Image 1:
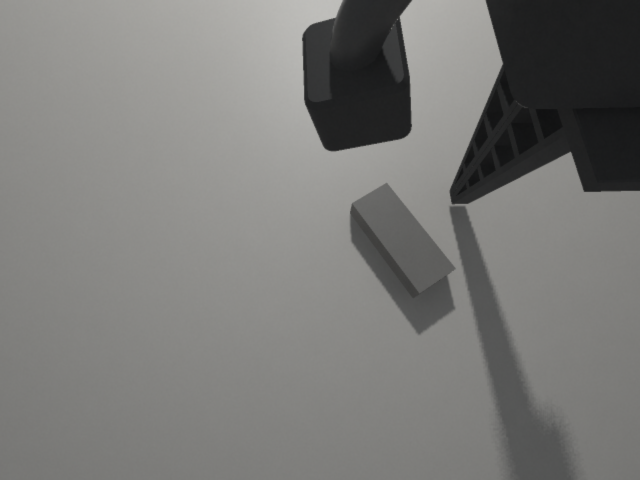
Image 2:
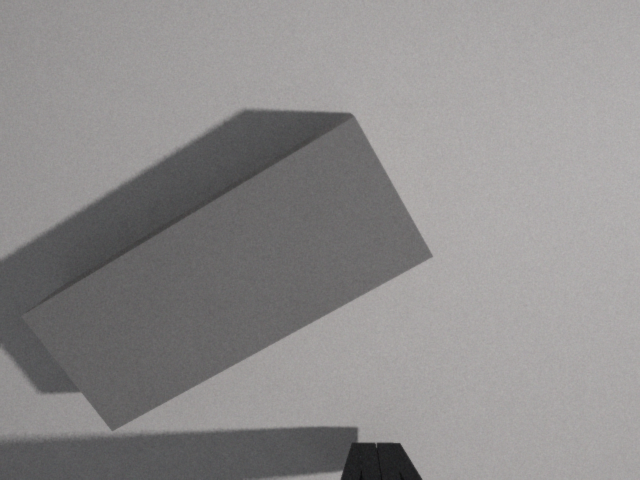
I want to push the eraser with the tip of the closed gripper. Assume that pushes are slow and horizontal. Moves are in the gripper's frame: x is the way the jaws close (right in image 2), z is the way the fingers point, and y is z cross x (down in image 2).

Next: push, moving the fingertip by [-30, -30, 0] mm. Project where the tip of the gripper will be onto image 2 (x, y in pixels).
[200, 308]

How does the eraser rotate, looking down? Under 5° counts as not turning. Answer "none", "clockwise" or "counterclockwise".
clockwise
